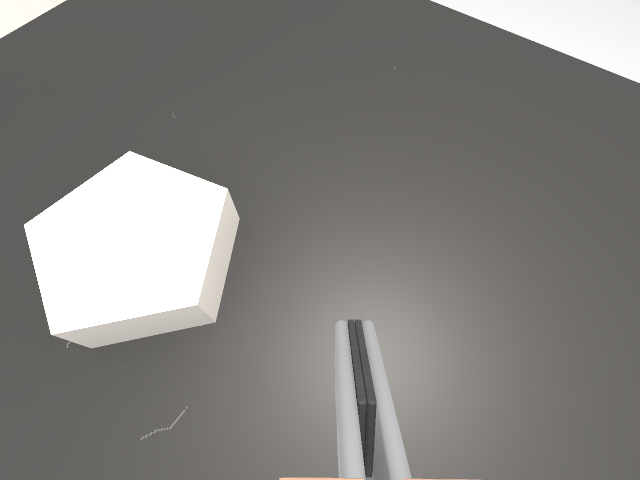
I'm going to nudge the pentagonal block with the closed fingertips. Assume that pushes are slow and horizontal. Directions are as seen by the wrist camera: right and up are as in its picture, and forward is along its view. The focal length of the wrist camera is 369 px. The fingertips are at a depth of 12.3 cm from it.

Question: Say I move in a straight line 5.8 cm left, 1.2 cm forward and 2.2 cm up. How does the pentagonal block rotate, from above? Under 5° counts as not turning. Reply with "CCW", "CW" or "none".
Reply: none

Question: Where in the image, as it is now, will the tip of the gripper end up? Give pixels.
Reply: (191, 278)
